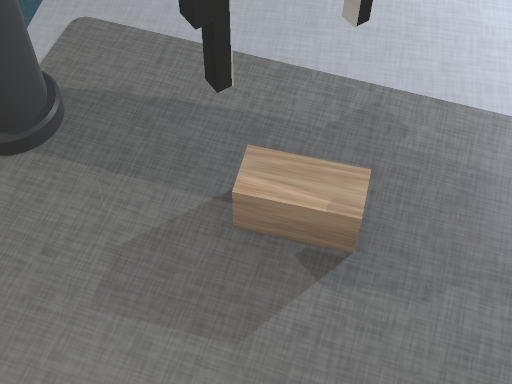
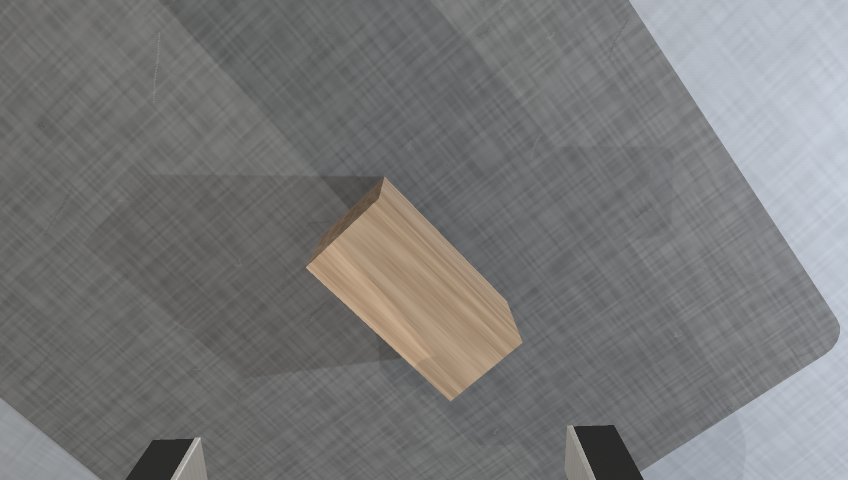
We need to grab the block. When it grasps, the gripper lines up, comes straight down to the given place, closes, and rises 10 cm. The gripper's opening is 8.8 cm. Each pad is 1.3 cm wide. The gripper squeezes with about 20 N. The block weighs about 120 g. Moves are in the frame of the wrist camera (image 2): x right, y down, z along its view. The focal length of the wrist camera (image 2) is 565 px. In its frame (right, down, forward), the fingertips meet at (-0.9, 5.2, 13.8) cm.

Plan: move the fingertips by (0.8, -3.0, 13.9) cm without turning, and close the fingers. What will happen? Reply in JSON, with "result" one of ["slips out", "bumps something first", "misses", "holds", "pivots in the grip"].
{"result": "holds"}

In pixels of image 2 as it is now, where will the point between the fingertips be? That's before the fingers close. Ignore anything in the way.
(420, 285)

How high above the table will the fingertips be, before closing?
2.6 cm

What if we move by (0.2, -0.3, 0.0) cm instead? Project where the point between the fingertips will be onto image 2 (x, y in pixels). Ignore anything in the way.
(391, 440)
